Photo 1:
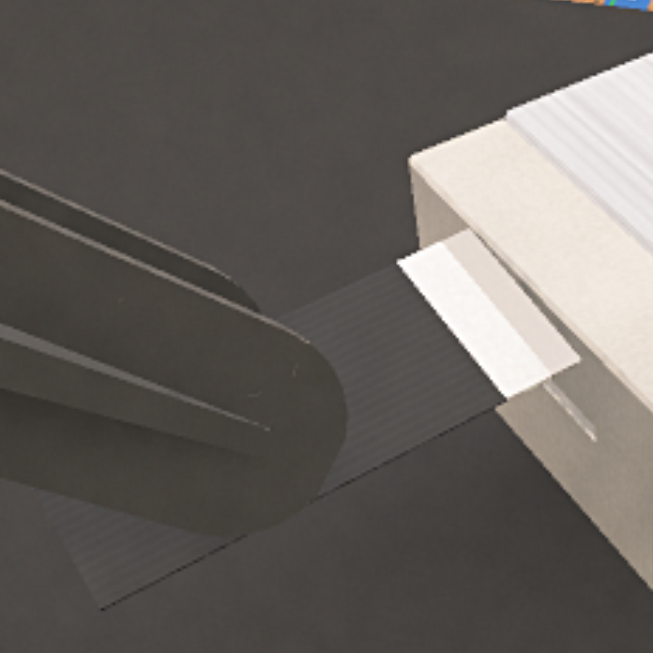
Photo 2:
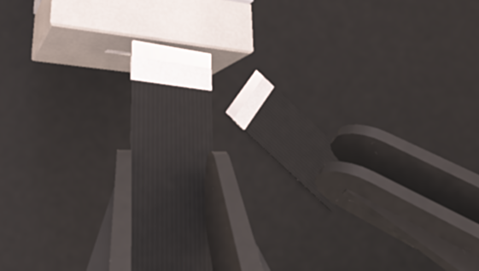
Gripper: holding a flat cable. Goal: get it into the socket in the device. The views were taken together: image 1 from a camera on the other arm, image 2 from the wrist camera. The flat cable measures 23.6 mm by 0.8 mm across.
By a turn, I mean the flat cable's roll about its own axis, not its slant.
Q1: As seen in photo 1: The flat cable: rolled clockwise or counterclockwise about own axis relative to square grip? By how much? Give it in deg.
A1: Clockwise, 26 degrees
